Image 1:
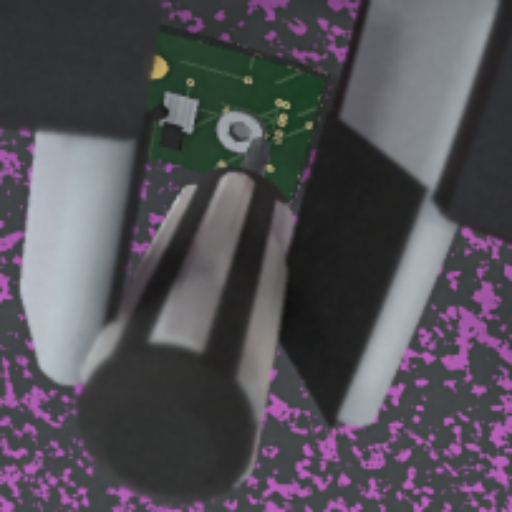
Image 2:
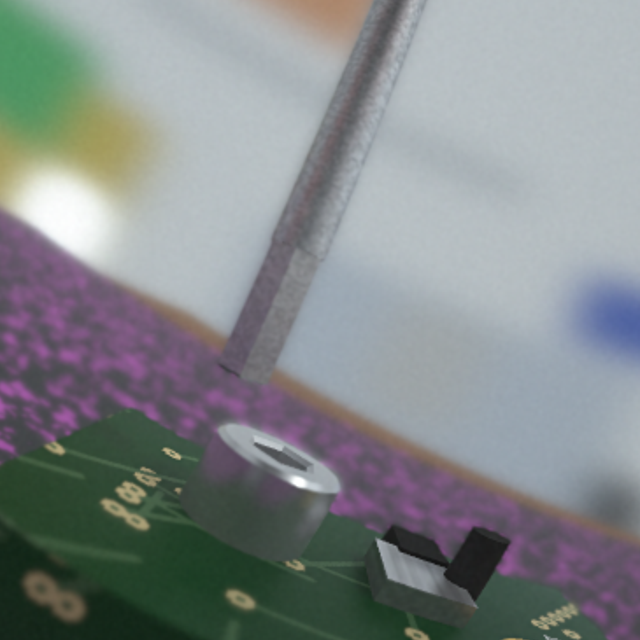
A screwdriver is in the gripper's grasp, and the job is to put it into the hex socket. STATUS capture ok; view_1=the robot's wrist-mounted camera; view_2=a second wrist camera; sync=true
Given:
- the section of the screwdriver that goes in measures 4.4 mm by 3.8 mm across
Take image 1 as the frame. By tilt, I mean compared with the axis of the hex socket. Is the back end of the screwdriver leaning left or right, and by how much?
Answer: Right, 5°
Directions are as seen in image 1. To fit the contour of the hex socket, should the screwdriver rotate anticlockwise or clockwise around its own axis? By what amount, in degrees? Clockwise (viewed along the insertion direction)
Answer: Hard to tell from this view: somewhere between 14° clockwise and 16° anticlockwise. I'd look again from closer, or from another side.
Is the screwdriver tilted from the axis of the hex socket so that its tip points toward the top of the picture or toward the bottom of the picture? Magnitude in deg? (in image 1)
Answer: up, 1°
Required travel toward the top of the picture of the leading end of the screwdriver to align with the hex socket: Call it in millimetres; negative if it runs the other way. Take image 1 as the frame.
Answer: 0.6
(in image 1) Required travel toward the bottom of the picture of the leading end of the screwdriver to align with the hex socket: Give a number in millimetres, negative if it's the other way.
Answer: -0.6
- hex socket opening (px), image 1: (239,132)
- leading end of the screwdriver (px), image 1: (260,145)
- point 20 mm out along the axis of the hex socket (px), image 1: (221,147)
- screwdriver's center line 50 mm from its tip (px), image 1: (240,206)
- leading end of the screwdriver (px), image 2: (242,375)
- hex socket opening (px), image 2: (282,454)
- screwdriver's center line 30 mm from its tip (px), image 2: (391,23)
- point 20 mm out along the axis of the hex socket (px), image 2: (411,210)
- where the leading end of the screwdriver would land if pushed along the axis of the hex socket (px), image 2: (217,418)
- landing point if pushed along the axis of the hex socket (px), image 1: (263,143)
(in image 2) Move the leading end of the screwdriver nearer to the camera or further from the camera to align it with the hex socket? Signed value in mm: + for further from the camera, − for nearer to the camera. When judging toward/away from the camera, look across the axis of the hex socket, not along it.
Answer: -0.5
